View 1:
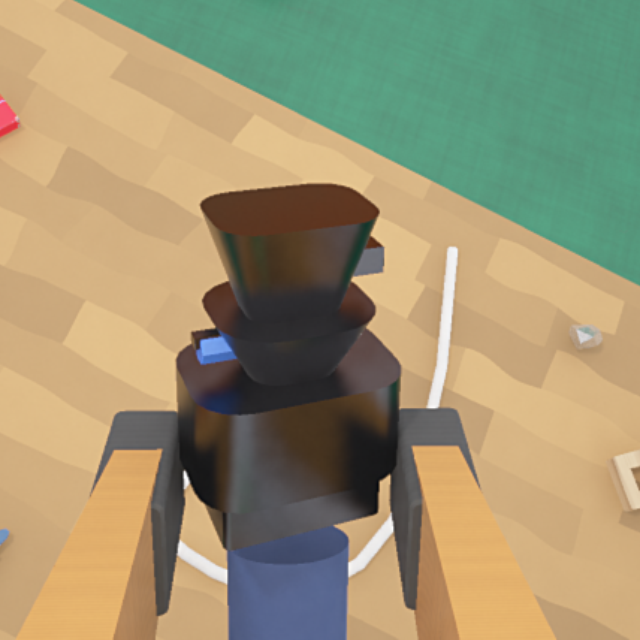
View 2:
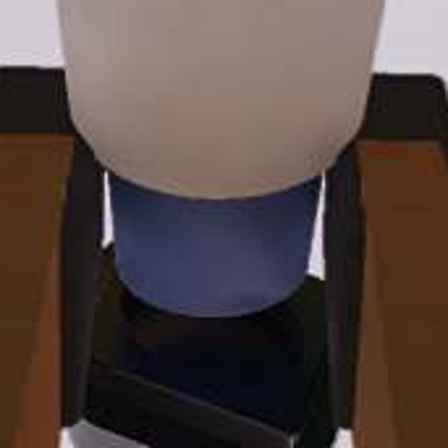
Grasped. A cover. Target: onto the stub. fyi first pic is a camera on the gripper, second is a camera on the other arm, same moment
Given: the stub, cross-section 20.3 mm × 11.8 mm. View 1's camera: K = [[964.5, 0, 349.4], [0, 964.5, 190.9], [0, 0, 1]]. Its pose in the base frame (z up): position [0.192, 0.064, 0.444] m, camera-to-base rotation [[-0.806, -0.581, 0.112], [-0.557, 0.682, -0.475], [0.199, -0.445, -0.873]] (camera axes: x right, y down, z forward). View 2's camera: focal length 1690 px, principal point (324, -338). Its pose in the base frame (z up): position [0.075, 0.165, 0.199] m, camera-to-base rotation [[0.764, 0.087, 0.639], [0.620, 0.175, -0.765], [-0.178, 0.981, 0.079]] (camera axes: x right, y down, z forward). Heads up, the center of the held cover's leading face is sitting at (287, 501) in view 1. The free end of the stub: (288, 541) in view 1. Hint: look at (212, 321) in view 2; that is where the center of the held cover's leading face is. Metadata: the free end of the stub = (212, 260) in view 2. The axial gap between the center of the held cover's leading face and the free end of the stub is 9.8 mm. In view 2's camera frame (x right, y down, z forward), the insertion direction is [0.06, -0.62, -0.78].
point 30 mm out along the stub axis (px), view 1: (288, 378)
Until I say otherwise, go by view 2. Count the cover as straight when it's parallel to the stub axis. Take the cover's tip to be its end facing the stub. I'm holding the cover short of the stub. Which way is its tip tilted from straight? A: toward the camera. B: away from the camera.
B
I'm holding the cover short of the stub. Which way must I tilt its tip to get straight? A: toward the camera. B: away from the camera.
A
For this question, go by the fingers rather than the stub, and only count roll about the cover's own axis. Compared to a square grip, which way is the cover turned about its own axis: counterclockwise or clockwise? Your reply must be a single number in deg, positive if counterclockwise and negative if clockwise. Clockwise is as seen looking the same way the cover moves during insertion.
19
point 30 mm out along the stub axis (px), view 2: (210, 347)
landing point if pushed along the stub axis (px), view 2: (213, 290)
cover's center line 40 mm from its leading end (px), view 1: (289, 271)
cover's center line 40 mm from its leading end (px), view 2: (207, 433)
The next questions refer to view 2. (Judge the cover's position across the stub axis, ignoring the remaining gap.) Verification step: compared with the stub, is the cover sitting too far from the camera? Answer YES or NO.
NO
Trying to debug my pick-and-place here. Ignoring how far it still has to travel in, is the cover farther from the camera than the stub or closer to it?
Closer
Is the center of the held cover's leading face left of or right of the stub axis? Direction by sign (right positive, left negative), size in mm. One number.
0
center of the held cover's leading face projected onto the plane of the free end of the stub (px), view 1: (287, 553)
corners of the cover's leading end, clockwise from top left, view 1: (196, 488), (340, 456), (381, 515), (225, 554)
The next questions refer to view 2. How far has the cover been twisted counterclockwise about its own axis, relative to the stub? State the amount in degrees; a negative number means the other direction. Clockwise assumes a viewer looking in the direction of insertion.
19
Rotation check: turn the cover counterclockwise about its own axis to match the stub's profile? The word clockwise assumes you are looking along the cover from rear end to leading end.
no
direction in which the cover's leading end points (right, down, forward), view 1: [-0.03, 0.95, 0.32]
